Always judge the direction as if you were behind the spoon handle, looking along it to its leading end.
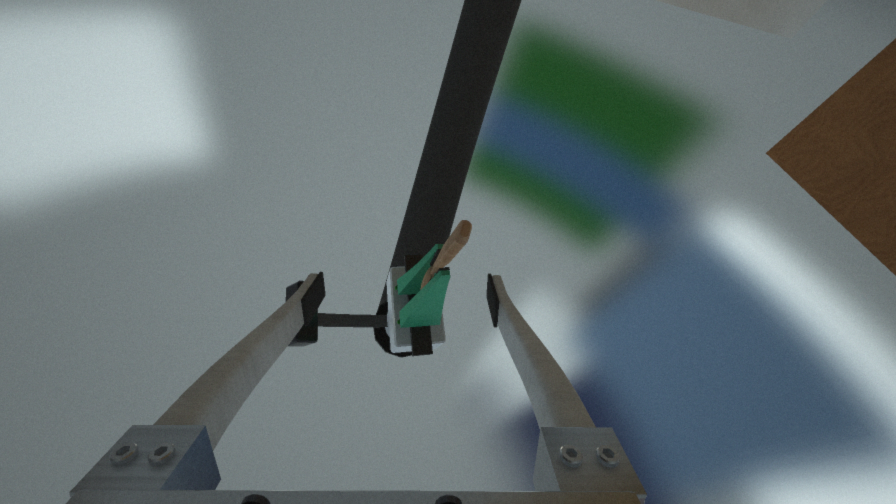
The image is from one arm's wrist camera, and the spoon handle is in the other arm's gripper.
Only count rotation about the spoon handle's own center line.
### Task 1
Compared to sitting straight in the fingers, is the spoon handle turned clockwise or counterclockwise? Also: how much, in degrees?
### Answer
counterclockwise, 24°
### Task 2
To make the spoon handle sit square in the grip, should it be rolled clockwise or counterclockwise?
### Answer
clockwise
